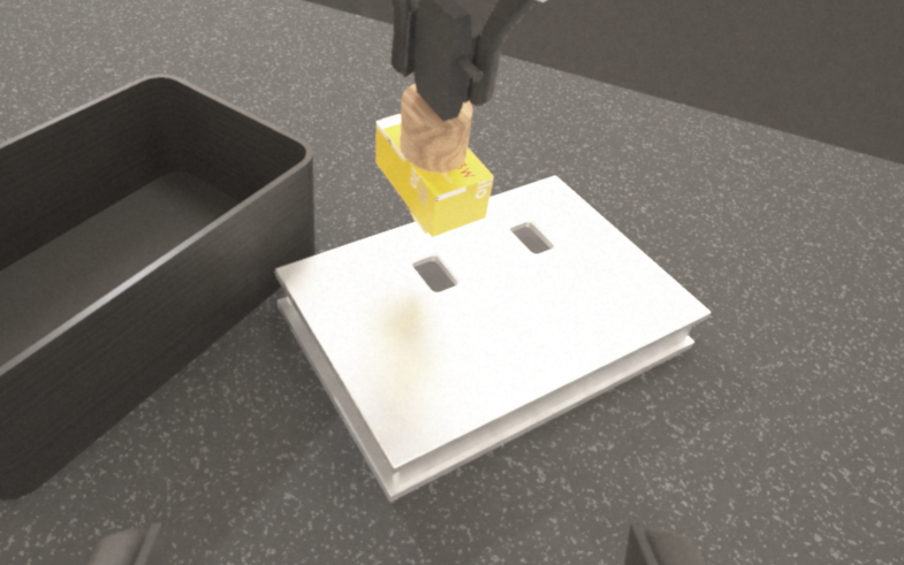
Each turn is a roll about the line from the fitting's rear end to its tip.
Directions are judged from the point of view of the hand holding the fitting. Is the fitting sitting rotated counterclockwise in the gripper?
no
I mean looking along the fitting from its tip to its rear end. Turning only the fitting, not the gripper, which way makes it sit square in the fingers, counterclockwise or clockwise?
clockwise
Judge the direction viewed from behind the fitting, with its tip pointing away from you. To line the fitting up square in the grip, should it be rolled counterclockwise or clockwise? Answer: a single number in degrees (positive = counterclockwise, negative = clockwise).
26
